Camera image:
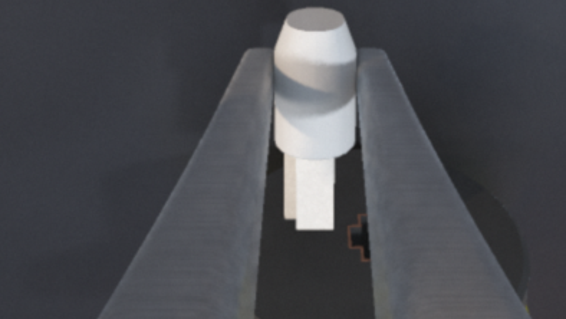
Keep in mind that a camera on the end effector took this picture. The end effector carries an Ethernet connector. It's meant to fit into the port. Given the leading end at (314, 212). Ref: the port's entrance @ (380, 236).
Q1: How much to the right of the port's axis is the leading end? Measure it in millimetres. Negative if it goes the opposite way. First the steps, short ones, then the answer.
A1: Leading end at (314, 212), port at (380, 236)
Gap along the axis ≈ 8.1 mm
Pushed straight in, it lands at (314, 246)
Its miss has a component of 65.6 px to the left
Scale that way ≈ 5.26 px/mm
Offset = 65.6 / 5.26 = 12.5 mm
Answer: -12.5
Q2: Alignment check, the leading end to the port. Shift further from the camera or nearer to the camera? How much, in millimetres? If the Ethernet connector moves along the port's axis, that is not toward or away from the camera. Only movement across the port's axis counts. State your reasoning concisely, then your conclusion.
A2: Leading end at (314, 212), port at (380, 236)
Gap along the axis ≈ 8.1 mm
Pushed straight in, it lands at (314, 246)
Its miss has a component of 12.4 px nearer to the camera
Scale that way ≈ 3.66 px/mm
Offset = 12.4 / 3.66 = 3.4 mm
Answer: further, 3.4 mm
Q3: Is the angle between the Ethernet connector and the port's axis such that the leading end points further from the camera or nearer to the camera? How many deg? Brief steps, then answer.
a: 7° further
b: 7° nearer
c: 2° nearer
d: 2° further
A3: If it were straight, the Ethernet connector would be seen about 51° from end-on
It's seen about 58° from end-on
Its rear end leans 58 - 51 = 7° further from the camera, so its leading end points nearer to the camera
Answer: b
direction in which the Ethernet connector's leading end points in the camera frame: [0.00, 0.97, 0.25]
